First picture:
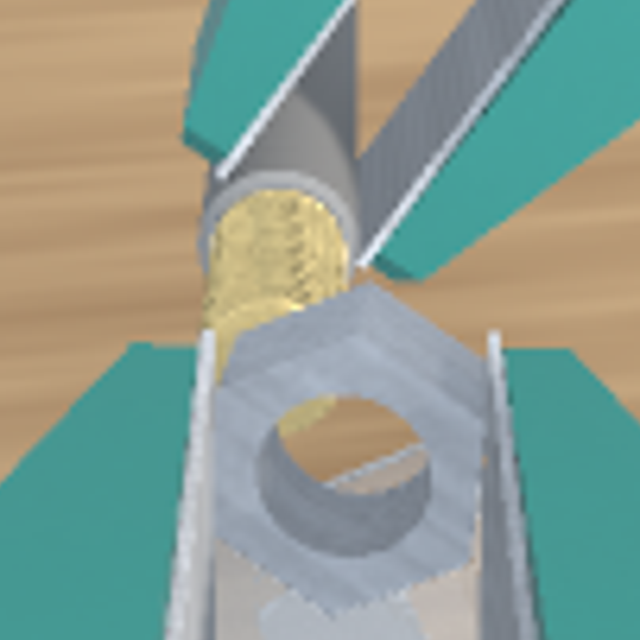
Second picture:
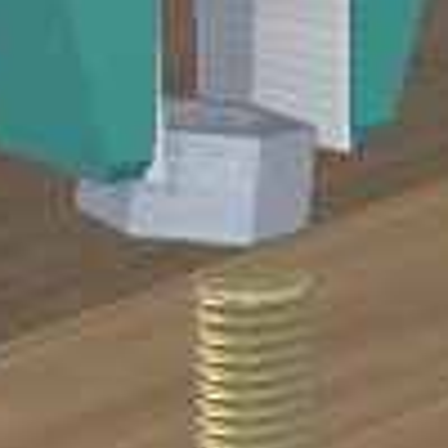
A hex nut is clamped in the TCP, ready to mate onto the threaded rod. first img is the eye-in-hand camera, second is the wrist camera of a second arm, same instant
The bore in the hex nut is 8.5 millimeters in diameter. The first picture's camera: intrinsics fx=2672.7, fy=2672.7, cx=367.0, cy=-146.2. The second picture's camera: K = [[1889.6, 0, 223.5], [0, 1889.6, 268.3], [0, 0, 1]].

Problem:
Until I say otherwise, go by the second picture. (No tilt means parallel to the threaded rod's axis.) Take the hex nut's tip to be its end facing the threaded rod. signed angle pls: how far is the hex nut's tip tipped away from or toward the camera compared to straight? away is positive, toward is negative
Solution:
-2.8°
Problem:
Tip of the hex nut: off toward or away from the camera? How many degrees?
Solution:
Toward, 2.8°
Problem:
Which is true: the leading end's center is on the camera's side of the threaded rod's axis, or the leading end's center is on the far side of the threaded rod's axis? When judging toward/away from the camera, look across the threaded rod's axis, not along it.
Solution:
camera's side
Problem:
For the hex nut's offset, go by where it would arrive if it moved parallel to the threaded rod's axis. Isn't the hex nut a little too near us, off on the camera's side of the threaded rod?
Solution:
Yes
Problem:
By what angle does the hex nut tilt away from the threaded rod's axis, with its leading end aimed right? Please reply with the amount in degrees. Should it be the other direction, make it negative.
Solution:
-5.6
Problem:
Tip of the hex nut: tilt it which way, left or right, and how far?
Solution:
5.6° to the right
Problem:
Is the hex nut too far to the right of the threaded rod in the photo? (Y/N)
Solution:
N
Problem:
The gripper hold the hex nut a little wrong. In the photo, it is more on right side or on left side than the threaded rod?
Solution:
Left side
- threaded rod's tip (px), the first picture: (270, 370)
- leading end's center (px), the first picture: (358, 415)
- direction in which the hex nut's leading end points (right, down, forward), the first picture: [0.10, -0.23, 0.97]
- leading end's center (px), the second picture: (191, 219)
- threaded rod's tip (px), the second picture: (252, 277)
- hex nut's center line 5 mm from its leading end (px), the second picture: (198, 143)
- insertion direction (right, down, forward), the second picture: [0.00, 0.96, 0.30]
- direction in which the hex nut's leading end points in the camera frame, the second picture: [-0.09, 0.96, 0.25]
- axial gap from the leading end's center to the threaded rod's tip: 5 mm
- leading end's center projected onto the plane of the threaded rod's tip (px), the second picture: (191, 288)
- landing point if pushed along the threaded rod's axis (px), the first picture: (358, 376)
